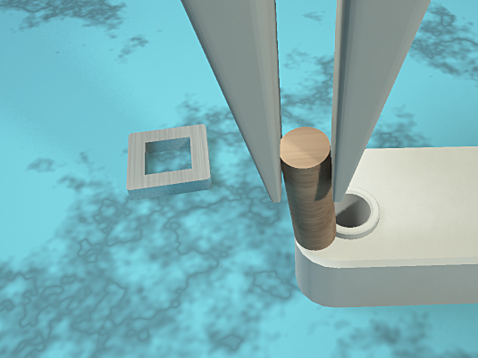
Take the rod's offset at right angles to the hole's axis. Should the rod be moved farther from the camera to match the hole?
Yes
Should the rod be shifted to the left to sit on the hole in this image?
No
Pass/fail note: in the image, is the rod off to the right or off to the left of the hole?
Off to the left
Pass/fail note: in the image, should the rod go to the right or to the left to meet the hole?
To the right
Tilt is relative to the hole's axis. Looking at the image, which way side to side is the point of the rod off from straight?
Right
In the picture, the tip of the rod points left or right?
right
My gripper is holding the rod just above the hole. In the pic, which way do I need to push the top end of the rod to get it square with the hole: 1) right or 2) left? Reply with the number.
1
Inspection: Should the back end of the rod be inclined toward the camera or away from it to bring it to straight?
The back end should be inclined 8° away from the camera.
